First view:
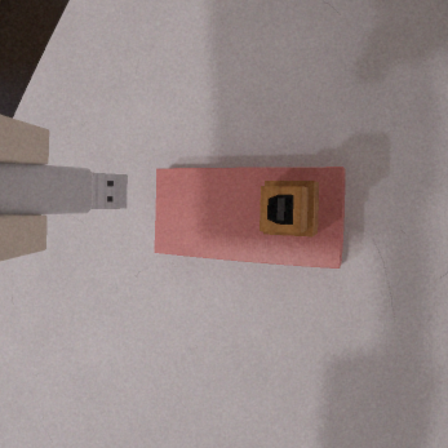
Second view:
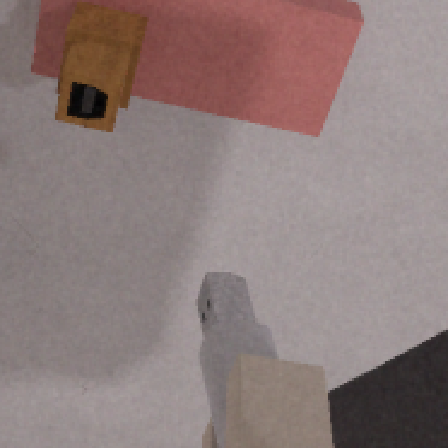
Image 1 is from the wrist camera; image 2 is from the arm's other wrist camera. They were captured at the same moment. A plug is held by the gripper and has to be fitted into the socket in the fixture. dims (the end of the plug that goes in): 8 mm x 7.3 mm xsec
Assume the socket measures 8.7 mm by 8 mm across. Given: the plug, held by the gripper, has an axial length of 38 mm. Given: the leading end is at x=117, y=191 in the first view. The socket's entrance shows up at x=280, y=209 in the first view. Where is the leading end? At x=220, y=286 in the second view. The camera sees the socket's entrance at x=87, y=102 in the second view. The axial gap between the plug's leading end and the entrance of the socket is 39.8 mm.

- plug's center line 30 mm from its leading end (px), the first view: x=7, y=188
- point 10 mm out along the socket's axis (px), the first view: x=272, y=210
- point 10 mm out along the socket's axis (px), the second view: x=79, y=130
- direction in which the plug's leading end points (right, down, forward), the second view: [-0.22, -0.59, 0.78]
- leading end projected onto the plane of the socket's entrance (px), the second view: x=226, y=149
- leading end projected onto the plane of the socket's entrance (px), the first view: x=186, y=193
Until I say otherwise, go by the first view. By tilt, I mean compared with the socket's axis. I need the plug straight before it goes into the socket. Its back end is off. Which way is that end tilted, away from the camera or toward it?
Away from the camera.
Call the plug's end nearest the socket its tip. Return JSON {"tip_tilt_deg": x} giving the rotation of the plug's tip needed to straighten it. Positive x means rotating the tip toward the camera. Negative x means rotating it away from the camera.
{"tip_tilt_deg": -12}
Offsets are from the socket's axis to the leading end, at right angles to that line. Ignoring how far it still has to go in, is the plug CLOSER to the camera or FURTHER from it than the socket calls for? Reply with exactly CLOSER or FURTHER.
FURTHER
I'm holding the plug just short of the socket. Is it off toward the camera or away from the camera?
It's off away from the camera.
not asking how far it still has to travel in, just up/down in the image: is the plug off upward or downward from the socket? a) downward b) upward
b
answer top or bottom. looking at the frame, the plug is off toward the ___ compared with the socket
top
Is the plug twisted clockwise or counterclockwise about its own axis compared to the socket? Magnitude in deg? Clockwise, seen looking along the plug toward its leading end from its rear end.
0°
